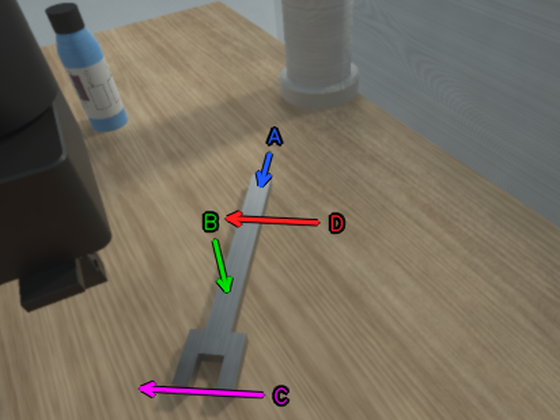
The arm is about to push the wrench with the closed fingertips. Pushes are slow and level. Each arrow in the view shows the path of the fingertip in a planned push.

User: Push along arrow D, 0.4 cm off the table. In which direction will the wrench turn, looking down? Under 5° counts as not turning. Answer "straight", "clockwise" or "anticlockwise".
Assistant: anticlockwise
